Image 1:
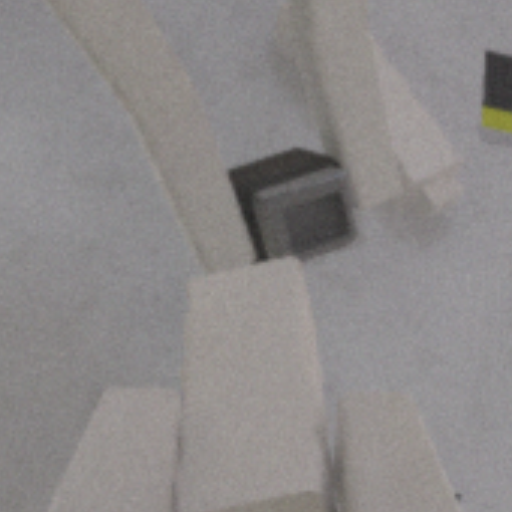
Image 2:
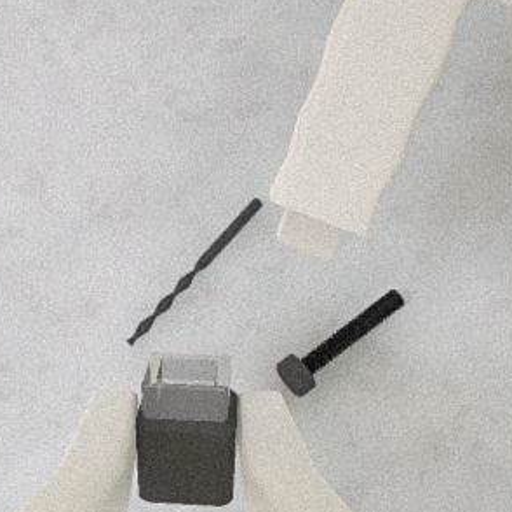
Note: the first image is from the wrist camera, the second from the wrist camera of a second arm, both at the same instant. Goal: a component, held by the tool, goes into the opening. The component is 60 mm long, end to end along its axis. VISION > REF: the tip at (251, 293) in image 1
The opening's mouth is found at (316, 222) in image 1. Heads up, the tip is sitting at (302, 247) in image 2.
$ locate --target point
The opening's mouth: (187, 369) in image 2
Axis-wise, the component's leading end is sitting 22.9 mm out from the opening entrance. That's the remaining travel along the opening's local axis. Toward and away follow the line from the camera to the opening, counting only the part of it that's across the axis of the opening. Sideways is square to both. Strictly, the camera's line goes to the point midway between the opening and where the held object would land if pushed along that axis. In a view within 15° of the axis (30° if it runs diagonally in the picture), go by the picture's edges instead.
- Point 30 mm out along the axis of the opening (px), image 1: (390, 254)
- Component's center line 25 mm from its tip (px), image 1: (254, 379)
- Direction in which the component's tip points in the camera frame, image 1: [-0.05, -0.51, 0.86]
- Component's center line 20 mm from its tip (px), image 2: (354, 121)
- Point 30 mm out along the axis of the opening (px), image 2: (186, 201)
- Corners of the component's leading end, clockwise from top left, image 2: (277, 234), (325, 253), (328, 261), (278, 242)
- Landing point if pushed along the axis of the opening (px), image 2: (292, 372)
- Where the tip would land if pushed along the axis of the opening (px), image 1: (209, 263)
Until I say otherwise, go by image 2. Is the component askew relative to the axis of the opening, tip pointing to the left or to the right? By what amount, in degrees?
19° left
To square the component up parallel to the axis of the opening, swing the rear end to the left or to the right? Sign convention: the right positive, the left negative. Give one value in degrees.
-19
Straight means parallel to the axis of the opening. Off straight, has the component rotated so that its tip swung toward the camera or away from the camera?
Toward the camera
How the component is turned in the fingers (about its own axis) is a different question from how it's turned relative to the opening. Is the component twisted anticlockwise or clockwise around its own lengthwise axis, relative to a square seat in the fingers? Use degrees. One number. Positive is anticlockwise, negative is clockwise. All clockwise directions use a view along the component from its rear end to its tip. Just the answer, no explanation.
14
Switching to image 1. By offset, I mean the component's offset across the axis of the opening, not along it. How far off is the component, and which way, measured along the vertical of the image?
13.8 mm toward the bottom
